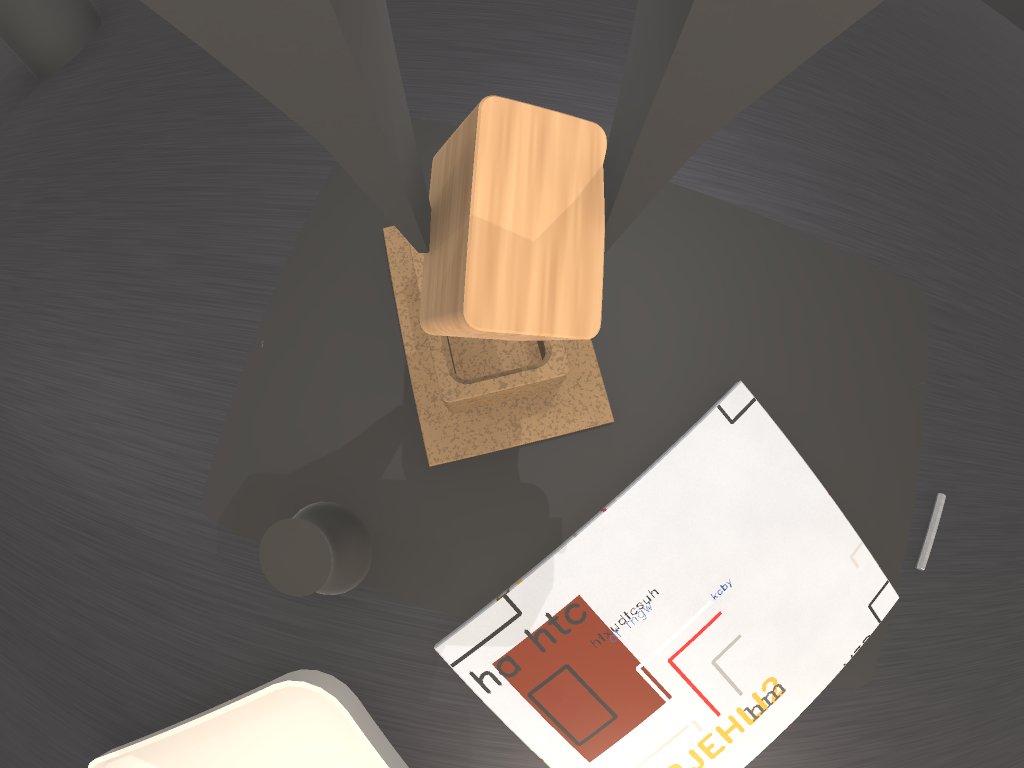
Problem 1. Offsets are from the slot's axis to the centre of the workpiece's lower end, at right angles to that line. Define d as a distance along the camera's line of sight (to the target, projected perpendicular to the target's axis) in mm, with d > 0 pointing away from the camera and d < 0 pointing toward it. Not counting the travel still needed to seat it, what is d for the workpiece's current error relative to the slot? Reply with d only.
-2.8
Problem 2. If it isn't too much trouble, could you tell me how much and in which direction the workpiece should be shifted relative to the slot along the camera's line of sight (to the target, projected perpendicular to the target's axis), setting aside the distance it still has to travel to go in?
2.8 mm away from the camera
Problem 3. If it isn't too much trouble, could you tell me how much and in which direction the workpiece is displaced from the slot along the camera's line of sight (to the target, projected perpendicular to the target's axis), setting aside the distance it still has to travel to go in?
2.8 mm toward the camera
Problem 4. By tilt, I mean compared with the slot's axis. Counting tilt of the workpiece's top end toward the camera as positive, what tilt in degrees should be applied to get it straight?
-18°
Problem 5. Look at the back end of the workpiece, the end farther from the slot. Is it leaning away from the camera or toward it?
Toward it
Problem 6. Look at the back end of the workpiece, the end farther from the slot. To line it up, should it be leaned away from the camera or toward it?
Away
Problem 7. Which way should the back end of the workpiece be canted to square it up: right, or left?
It should be canted left.
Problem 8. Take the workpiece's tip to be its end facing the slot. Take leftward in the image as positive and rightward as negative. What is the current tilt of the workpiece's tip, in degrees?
21°
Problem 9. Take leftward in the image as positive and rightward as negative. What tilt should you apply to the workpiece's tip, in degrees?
-21°
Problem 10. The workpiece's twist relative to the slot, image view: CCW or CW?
CW
